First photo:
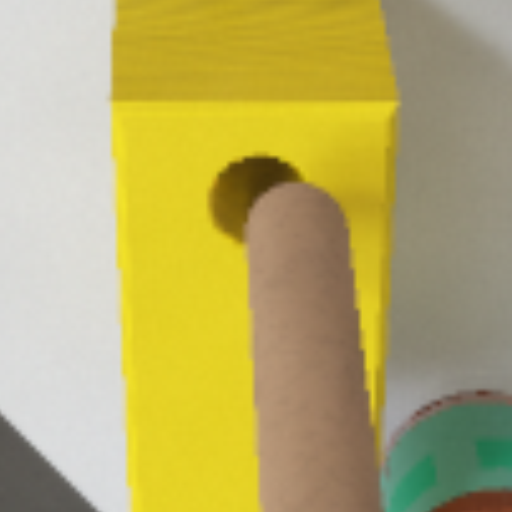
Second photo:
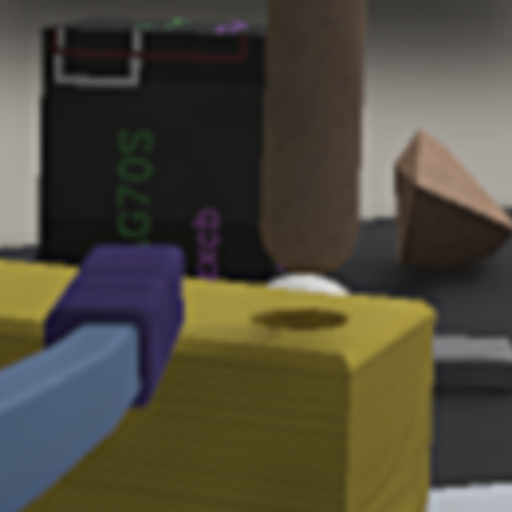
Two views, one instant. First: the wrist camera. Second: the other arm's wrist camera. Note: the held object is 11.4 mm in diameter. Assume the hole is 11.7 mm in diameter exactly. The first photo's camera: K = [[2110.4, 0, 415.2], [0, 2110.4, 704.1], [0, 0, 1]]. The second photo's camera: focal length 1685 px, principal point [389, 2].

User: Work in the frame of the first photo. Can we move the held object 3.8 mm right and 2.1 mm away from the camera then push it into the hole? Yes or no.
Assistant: No. That move goes the wrong way. Shift the held object 3.8 mm left and 2.1 mm away from the camera. Then push it straight in.
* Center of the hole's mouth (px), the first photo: [260, 203]
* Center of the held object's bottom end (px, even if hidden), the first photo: [295, 210]
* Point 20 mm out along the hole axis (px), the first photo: [267, 292]
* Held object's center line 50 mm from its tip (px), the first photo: [317, 464]
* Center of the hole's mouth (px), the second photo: [299, 318]
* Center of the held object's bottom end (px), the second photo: [308, 274]
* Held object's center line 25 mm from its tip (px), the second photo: [315, 59]
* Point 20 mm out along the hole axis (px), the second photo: [304, 150]
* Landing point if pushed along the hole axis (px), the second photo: [307, 326]
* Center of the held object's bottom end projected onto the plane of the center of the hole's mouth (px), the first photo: [292, 184]
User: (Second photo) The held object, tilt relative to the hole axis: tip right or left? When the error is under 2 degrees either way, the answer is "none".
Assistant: none
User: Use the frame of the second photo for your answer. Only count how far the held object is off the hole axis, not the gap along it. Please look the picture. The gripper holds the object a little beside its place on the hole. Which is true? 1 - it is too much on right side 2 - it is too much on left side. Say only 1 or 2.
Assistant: 1
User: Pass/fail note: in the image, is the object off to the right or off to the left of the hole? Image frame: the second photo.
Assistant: Off to the right
